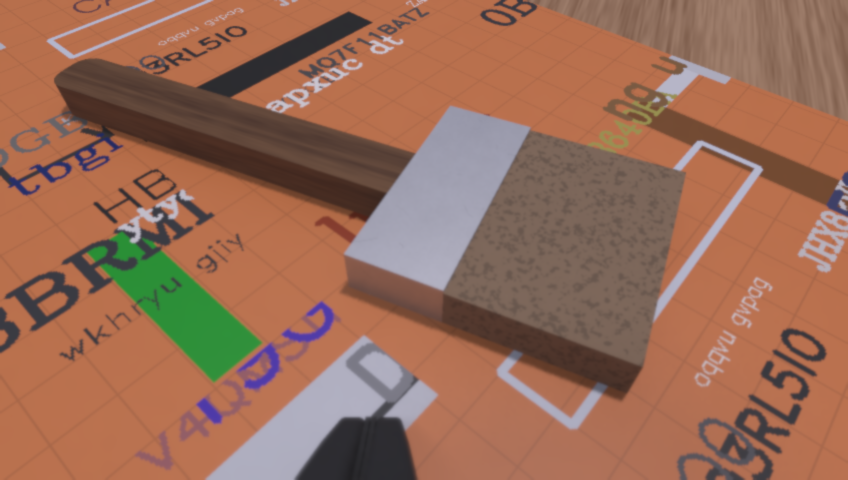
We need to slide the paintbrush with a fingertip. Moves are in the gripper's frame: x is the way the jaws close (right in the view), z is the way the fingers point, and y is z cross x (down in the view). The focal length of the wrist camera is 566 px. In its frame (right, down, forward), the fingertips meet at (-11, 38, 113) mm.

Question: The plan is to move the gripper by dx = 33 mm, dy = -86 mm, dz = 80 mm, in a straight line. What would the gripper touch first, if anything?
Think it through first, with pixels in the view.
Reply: Path of the gripper's tip: (371, 428) to (494, 58)
Height above the table: 7 mm to 20 mm
After 31 mm, a finger hits the paintbrush at (438, 287).
Answer: The paintbrush
